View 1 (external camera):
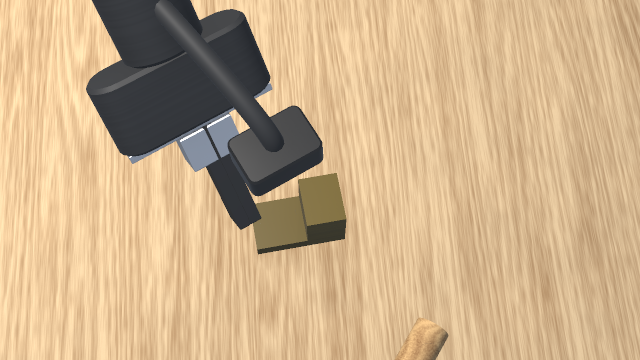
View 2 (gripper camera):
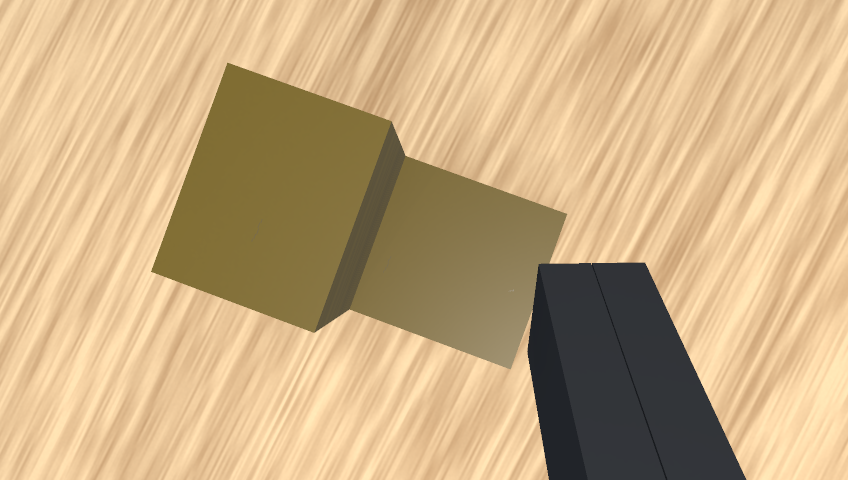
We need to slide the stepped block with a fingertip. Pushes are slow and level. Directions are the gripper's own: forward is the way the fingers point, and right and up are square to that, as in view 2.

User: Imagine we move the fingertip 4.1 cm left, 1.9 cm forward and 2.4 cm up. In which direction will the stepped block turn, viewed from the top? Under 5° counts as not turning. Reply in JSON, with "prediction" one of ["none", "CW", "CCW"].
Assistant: {"prediction": "CCW"}

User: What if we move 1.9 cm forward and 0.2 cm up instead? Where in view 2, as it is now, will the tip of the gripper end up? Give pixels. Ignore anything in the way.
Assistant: (563, 239)

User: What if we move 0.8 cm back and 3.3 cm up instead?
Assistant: (626, 182)

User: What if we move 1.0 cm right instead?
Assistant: (634, 305)
